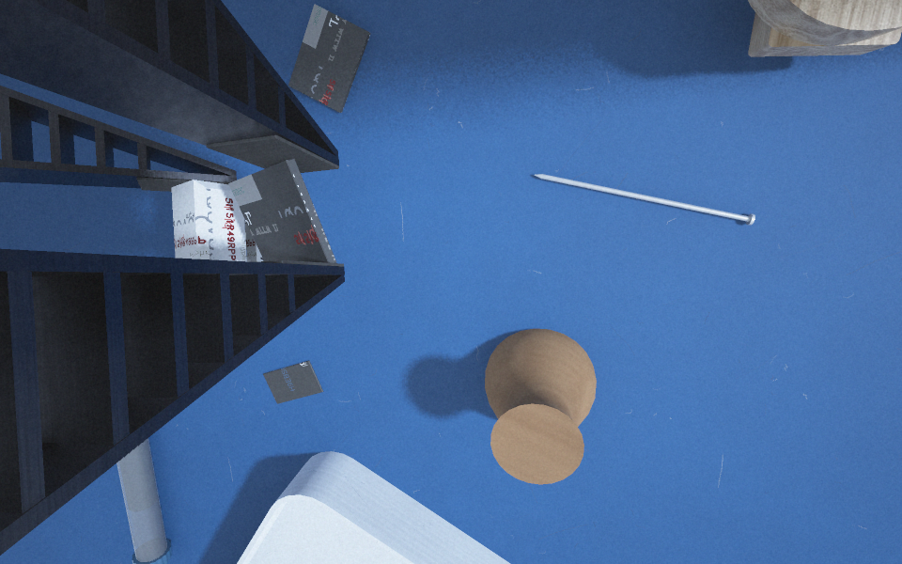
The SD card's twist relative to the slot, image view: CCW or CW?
CCW
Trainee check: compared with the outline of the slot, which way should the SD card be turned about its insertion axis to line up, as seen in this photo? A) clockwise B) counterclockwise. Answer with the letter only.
A
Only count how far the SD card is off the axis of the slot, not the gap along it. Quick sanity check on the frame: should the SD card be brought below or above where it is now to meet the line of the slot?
Below
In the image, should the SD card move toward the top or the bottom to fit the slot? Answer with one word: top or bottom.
bottom
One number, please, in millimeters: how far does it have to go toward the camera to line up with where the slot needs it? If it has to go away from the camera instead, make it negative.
-6.5 mm
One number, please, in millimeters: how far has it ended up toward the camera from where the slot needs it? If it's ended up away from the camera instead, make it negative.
+6.5 mm
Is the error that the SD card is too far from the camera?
No
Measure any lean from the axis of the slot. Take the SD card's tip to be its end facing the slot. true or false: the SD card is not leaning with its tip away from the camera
false
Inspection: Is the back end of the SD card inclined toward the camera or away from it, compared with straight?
The back end is inclined 8° toward the camera.
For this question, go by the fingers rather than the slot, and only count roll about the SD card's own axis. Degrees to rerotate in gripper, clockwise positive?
+23°
